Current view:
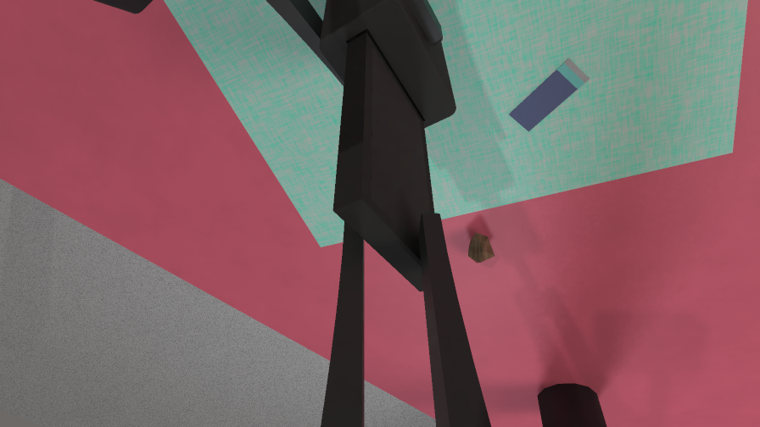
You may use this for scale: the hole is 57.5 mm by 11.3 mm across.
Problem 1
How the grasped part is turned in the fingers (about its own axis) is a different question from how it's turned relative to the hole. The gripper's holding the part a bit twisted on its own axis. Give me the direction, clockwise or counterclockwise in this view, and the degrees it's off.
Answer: Counterclockwise, 31°
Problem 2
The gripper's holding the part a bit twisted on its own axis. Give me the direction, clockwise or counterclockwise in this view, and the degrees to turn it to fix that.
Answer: Clockwise, 31°
